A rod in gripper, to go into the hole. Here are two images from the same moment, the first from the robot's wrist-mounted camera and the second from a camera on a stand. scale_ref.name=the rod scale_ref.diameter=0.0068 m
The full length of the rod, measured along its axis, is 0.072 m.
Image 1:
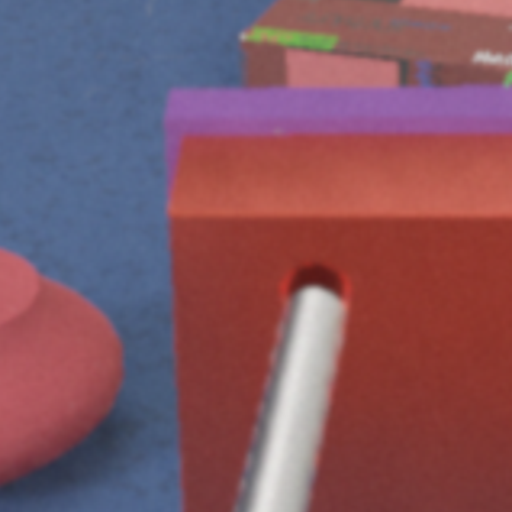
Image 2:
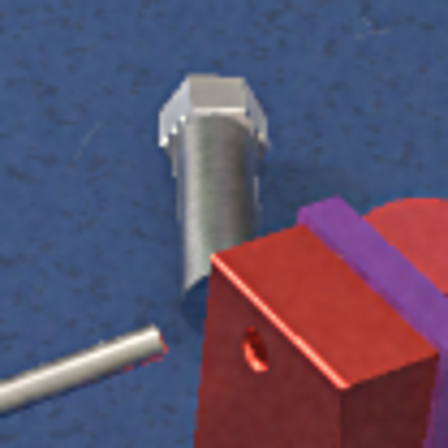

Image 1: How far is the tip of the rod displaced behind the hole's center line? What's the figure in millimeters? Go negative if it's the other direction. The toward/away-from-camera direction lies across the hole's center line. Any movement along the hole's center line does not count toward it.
-11.3
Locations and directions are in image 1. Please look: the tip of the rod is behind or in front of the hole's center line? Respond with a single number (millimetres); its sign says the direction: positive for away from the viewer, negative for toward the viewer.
-11.3
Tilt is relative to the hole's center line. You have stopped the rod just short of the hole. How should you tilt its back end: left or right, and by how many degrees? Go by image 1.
Right, 7.1°
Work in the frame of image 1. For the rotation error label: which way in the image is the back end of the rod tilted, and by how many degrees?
Left, 7.1°
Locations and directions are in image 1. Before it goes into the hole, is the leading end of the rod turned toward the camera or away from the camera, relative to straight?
toward
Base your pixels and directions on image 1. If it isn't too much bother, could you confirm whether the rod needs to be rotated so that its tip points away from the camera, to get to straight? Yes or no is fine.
Yes
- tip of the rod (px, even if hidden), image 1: (316, 310)
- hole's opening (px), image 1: (315, 293)
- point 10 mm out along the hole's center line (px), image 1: (314, 335)
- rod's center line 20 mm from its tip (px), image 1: (288, 435)
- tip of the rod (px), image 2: (159, 340)
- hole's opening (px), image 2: (255, 349)
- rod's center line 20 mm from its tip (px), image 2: (64, 375)
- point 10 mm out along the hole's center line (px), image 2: (213, 364)
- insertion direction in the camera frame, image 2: [0.85, -0.34, 0.40]
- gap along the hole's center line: 23.6 mm
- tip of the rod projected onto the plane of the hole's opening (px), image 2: (261, 304)
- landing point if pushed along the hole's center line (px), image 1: (319, 210)
